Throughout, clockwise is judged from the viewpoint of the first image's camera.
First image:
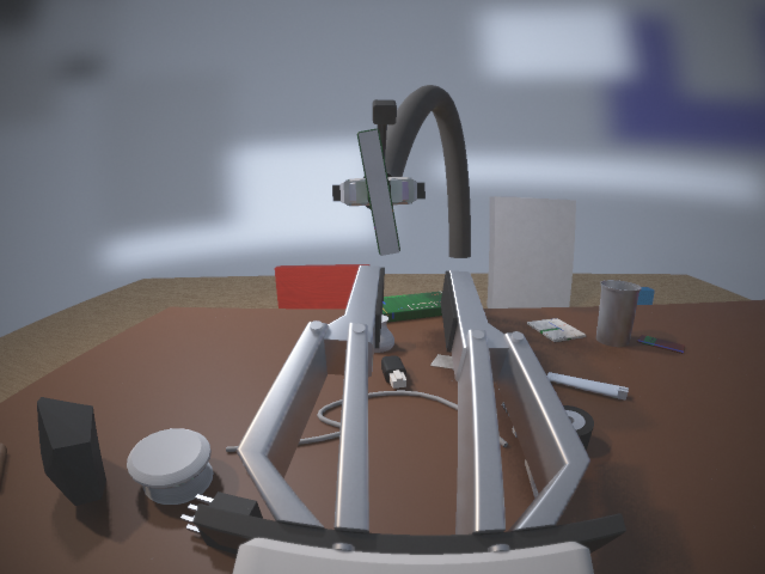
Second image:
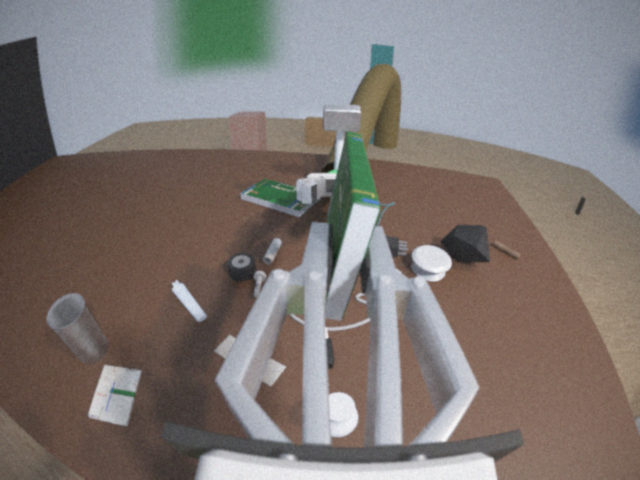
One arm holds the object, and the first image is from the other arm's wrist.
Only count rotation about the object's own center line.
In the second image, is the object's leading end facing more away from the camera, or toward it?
away
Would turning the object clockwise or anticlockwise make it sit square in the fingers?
clockwise
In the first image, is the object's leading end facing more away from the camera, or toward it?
toward
